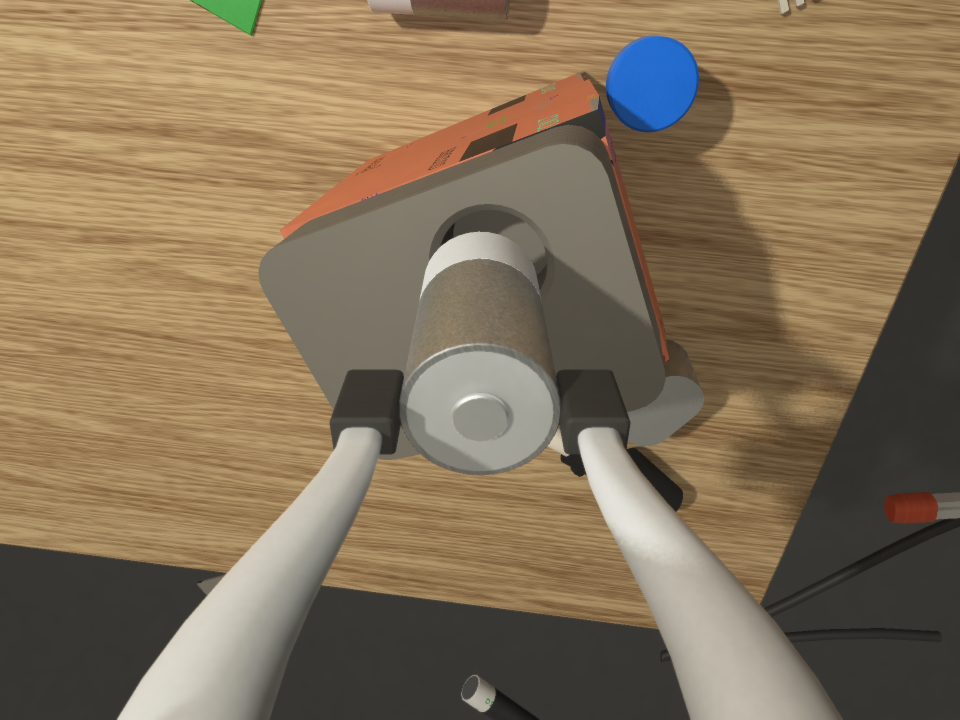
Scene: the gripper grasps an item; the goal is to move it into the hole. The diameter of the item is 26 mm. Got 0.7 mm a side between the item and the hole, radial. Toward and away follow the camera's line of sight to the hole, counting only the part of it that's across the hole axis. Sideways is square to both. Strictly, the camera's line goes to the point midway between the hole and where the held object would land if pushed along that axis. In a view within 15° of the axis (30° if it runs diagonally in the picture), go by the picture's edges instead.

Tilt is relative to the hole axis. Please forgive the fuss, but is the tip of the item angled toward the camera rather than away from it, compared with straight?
No
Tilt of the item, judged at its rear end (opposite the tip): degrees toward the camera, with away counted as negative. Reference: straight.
4°
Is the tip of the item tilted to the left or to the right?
The tip is tilted to the left.
